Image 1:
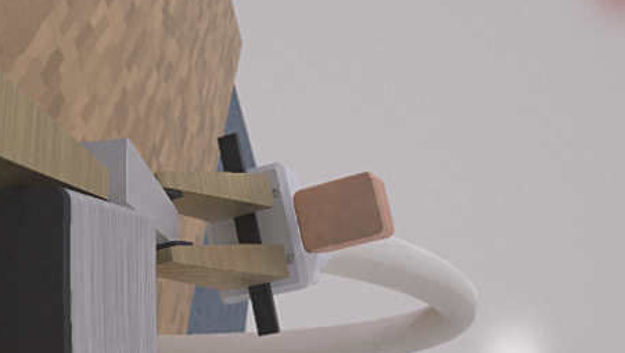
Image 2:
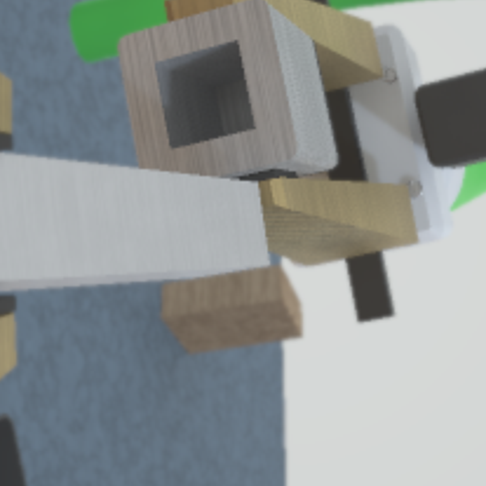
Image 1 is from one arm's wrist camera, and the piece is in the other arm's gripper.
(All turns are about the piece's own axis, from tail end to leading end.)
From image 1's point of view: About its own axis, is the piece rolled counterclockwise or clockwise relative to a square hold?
Clockwise
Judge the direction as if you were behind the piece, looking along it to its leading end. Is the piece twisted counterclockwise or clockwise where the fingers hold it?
Counterclockwise
